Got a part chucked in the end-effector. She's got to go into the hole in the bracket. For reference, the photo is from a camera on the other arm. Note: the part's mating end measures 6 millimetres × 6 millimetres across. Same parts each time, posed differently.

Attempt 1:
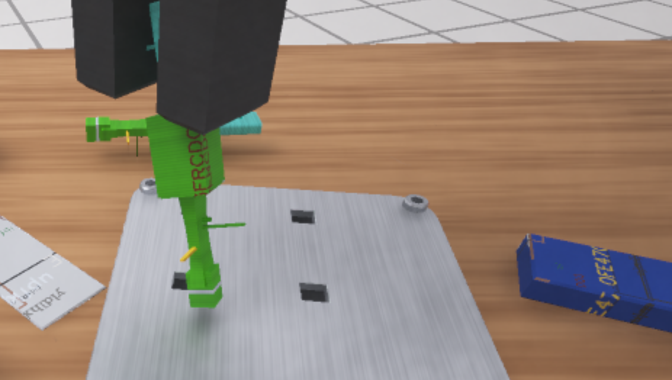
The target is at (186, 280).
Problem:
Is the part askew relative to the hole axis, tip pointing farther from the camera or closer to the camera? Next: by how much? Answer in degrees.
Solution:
20.5° closer

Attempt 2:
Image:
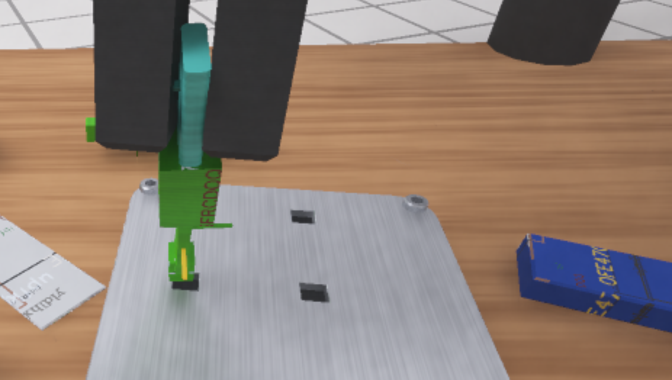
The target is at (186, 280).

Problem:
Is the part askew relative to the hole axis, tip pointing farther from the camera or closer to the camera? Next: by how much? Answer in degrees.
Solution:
17.4° farther

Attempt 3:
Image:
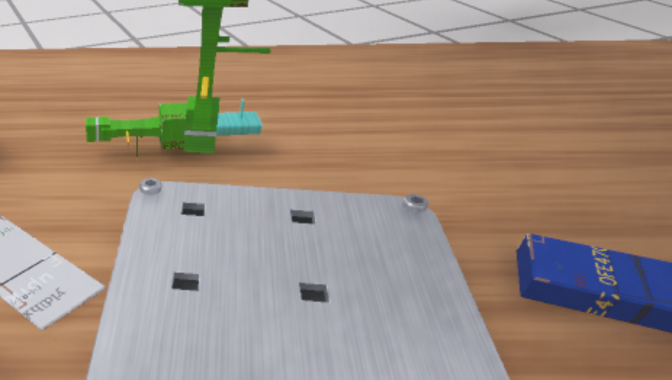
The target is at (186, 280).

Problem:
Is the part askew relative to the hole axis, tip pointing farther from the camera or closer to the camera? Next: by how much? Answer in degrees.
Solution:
0.0°
